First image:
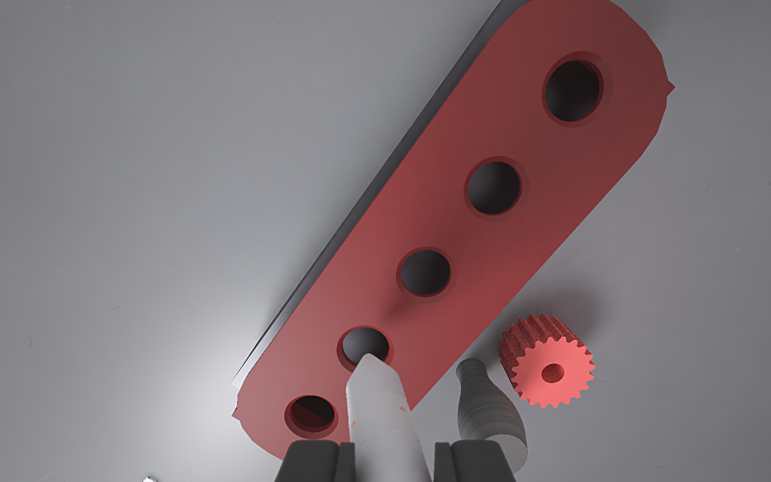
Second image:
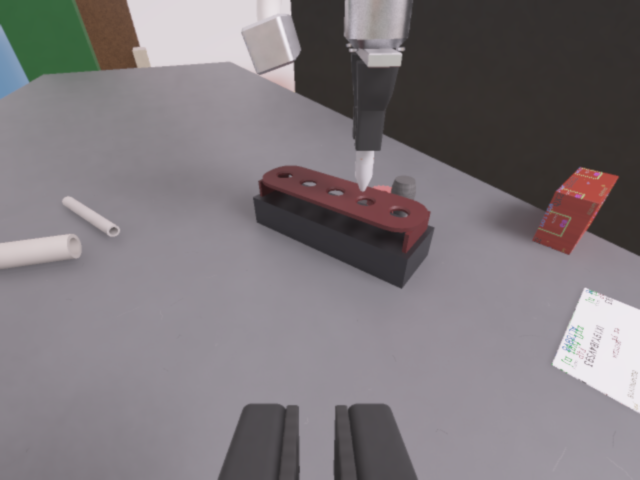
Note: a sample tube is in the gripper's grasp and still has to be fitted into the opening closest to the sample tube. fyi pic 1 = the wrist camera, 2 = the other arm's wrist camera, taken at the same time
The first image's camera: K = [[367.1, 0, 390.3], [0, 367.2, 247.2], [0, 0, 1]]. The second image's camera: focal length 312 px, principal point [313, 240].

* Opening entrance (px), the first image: [365, 351]
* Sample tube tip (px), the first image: [368, 358]
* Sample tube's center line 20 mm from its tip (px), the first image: [379, 414]
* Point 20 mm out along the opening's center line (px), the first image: [359, 399]
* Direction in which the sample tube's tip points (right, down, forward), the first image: [-0.17, -0.29, 0.94]
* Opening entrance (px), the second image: [365, 200]
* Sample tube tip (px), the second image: [362, 190]
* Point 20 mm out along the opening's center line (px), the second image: [367, 176]
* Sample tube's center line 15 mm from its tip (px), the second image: [363, 171]
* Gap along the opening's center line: 8 mm
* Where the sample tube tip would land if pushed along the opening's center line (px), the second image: [361, 199]
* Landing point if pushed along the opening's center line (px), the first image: [369, 342]

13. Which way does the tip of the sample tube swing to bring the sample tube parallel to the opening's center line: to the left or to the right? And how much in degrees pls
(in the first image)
10 degrees right

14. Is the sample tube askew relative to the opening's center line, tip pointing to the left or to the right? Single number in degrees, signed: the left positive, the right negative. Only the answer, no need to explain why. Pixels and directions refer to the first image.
10

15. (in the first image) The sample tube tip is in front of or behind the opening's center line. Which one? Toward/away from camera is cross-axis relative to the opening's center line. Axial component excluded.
In front

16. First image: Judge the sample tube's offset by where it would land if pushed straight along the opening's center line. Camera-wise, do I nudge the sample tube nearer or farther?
farther

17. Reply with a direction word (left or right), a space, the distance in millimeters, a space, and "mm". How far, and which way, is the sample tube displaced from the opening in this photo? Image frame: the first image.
right 1 mm

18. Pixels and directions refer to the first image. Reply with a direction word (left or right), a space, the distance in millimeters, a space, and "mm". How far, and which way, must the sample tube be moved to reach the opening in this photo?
left 1 mm

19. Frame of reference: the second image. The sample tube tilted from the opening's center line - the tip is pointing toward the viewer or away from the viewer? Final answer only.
Toward

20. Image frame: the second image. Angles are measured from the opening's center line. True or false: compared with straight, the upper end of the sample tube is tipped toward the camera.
False
